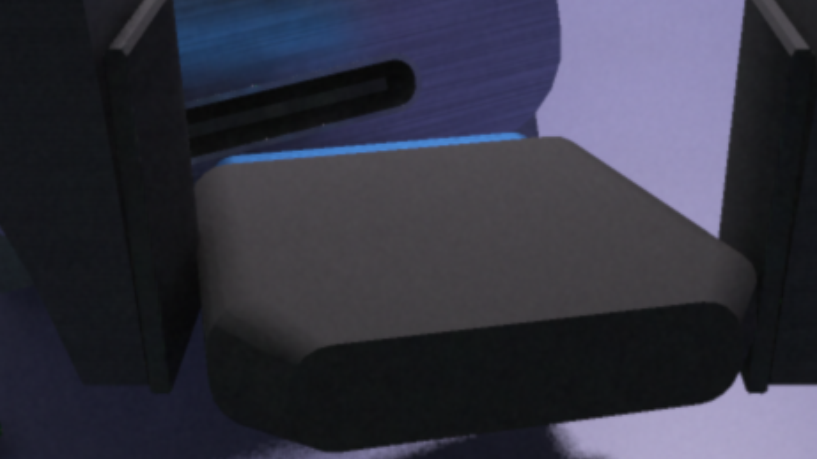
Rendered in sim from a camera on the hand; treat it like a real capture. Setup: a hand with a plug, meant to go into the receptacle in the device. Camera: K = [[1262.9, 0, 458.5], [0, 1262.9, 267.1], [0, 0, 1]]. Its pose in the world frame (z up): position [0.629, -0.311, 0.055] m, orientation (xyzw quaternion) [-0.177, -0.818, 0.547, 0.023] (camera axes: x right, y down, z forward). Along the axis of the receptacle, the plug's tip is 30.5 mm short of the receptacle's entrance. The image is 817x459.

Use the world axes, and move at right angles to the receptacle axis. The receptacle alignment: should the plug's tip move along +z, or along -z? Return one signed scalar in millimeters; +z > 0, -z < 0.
-1
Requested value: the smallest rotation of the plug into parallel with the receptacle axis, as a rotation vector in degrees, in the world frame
[-4, 0, 5]
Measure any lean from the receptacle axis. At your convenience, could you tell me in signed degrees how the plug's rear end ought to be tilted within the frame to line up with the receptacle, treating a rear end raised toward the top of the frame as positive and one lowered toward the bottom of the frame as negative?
-3°
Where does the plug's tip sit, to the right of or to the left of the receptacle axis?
right
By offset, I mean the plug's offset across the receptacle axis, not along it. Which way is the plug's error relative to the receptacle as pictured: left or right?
Right
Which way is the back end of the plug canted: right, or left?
It's canted left.
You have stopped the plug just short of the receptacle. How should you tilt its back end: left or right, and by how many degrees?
Right, 5°
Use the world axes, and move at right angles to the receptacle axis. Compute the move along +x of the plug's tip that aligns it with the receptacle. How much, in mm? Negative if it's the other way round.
2
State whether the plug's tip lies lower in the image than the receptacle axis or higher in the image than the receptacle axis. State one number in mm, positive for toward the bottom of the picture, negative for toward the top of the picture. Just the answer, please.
-1
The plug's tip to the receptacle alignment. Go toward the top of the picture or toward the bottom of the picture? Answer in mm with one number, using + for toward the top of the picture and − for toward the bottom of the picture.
-1
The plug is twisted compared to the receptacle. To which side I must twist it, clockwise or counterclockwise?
Counterclockwise
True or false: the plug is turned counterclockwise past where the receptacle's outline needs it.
False
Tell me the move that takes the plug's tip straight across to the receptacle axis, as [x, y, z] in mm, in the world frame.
[2.2, 0.0, -1.1]
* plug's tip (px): (376, 170)
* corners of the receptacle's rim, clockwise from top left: (149, 117), (410, 55), (418, 101), (162, 165)
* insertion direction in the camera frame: [-0.32, -0.34, 0.89]
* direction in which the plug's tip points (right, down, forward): [-0.22, -0.30, 0.93]
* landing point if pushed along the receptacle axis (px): (305, 95)
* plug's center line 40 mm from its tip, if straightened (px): (546, 349)
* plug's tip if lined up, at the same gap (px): (355, 187)
